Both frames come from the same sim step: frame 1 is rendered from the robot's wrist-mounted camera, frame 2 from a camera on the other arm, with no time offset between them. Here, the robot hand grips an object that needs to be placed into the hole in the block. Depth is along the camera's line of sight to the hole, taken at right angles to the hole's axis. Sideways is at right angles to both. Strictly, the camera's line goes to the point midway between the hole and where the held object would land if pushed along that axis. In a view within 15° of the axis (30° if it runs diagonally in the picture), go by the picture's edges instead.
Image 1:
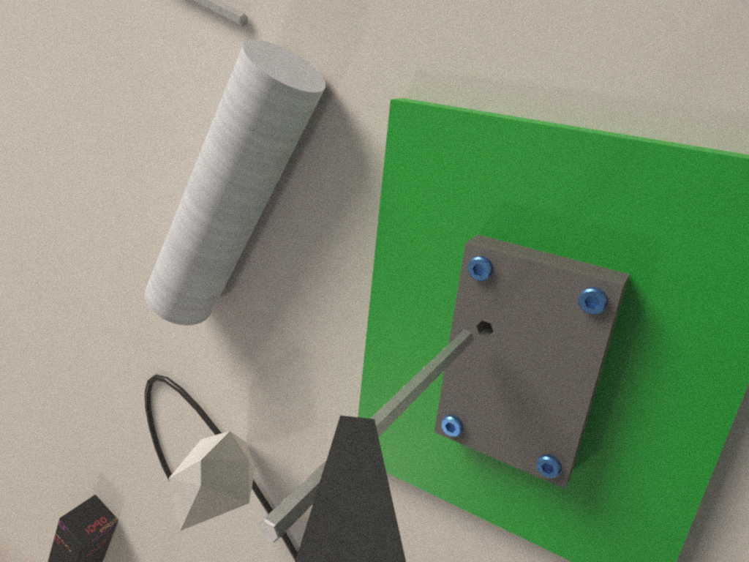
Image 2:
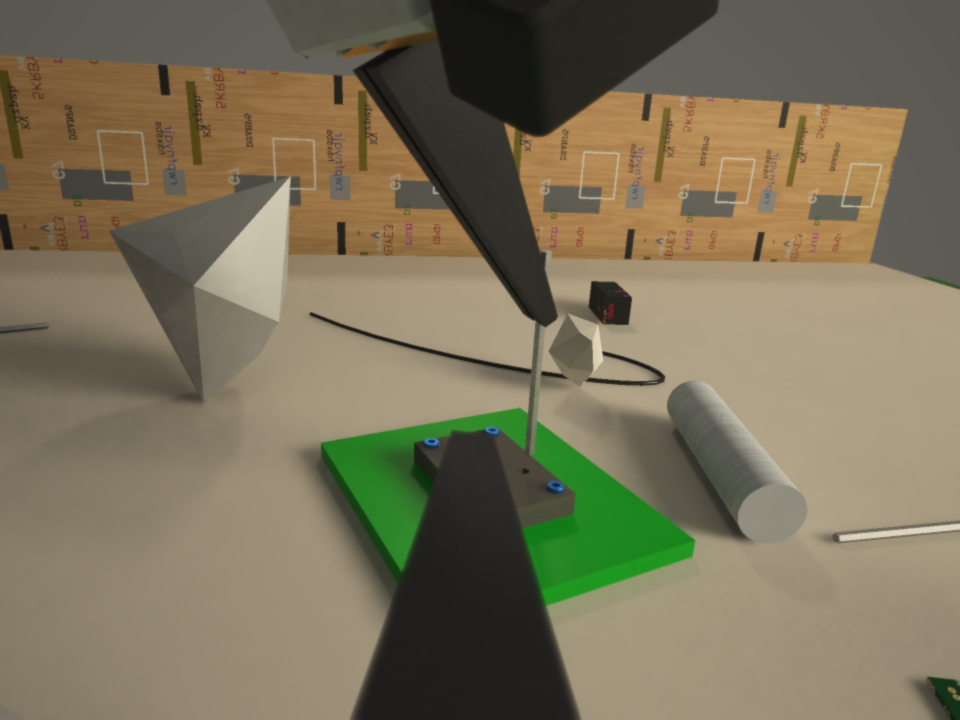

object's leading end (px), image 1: (466, 336)
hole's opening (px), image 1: (484, 328)
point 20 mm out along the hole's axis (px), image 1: (455, 358)
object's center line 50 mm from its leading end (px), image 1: (368, 433)
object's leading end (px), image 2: (529, 453)
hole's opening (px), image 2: (523, 470)
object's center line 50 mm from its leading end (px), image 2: (539, 331)
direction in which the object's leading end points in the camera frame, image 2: [-0.05, 0.94, 0.34]
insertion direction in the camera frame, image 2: [-0.05, 0.94, 0.34]
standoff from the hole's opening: 7 mm
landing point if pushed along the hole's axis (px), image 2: (528, 469)
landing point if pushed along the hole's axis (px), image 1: (477, 326)
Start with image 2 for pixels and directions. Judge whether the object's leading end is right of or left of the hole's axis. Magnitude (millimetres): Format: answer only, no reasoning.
right, 2 mm
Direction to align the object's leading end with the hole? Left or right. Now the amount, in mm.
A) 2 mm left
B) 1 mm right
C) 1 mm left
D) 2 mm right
A
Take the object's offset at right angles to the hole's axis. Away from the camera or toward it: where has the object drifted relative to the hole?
Away from it
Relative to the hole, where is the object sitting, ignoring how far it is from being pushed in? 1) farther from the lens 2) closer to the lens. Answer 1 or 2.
1
